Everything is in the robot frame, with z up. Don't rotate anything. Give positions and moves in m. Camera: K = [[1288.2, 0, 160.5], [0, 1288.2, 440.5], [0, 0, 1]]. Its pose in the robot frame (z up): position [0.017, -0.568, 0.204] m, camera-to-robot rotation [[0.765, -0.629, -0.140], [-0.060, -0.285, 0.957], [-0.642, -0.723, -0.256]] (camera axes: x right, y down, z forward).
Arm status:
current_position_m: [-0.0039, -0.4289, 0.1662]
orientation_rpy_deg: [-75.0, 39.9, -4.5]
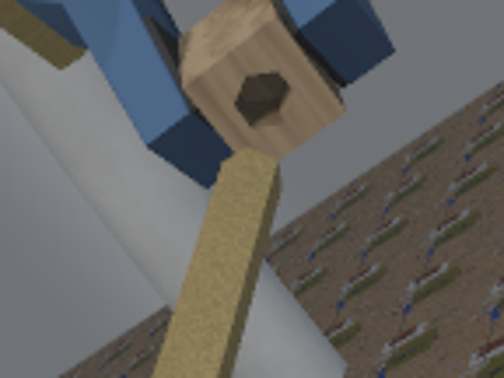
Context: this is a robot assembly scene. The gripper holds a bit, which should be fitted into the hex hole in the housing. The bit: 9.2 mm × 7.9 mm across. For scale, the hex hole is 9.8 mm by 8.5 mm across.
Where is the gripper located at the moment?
[-0.0039, -0.4289, 0.1662]
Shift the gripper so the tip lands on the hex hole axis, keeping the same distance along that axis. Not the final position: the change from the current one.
[0.0041, -0.0010, -0.0002]
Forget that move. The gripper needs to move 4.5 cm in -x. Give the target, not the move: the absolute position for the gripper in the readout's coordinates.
[-0.0489, -0.4289, 0.1662]
